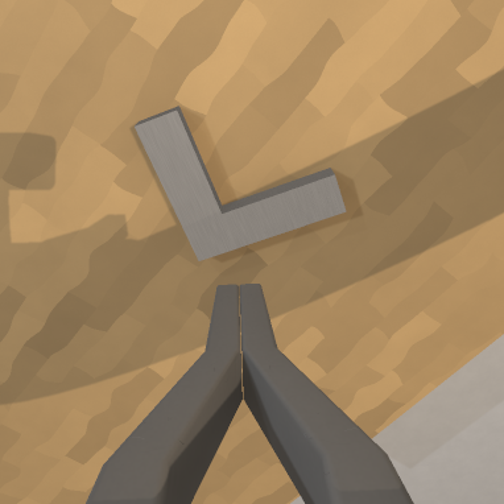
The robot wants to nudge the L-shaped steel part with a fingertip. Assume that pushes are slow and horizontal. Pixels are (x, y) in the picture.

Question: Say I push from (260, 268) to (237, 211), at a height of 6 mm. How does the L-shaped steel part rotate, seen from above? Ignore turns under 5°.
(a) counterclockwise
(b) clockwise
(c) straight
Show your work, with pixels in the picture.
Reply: In the picture, it goes mostly up.
The center of mass is at (230, 196).
The push's line passes through the center of mass.
Pushing up, through the center of mass, slides it with almost no turn.
Answer: c
